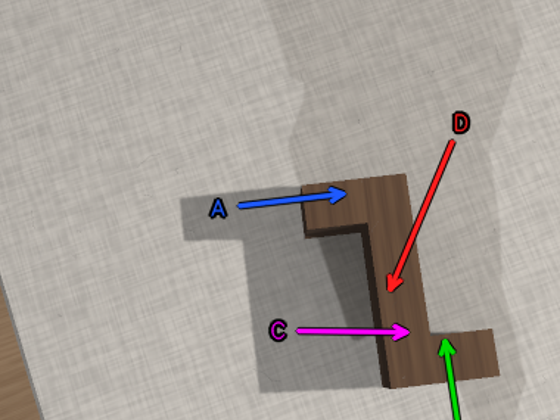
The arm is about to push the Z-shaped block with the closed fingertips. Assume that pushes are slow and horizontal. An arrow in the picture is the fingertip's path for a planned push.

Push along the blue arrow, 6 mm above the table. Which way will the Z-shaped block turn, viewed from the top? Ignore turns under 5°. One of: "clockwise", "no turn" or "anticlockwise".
clockwise
